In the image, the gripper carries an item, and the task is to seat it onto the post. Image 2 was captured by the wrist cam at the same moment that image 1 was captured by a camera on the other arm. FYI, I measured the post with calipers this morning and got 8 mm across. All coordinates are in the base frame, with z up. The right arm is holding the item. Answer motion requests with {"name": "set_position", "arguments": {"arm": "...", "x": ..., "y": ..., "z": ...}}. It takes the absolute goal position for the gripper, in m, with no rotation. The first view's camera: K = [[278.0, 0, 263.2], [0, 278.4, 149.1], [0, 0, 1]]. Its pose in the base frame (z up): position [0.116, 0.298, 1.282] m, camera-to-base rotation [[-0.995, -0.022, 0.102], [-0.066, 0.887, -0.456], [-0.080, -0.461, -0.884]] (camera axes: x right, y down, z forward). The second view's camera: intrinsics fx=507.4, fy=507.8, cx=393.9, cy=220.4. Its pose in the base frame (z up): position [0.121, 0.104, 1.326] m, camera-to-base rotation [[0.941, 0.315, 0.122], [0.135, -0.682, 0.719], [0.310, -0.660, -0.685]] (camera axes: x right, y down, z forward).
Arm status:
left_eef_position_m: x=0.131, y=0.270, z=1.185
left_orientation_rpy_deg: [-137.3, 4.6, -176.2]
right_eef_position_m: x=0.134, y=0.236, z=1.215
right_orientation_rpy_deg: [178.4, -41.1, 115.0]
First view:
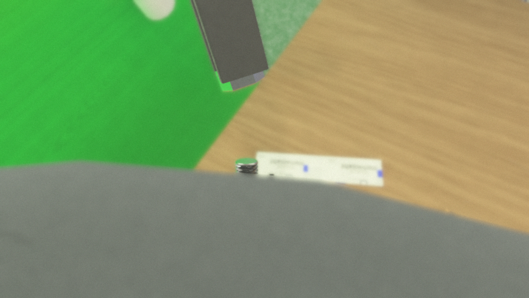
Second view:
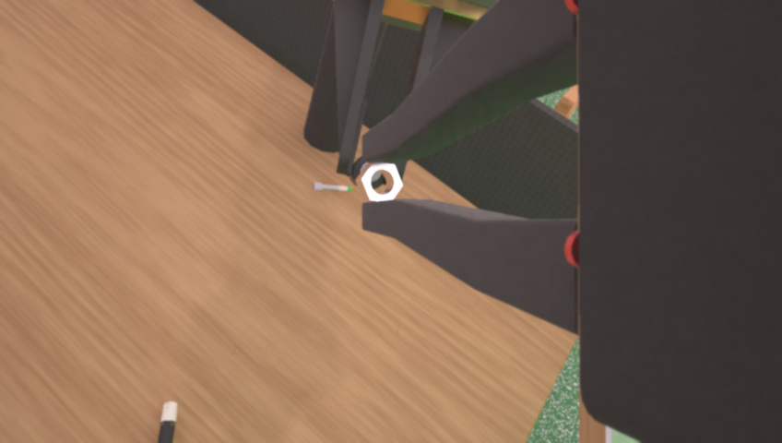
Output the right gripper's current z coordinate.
1.215 m
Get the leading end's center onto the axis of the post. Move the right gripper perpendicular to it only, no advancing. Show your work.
Now at x=0.134, y=0.236, z=1.215
Move by x=-0.001, y=0.003, z=0.003
x: 0.134 - 0.001 = 0.133
y: 0.236 + 0.003 = 0.239
z: 1.215 + 0.003 = 1.218
Answer: {"name": "set_position", "arguments": {"arm": "right", "x": 0.133, "y": 0.239, "z": 1.218}}
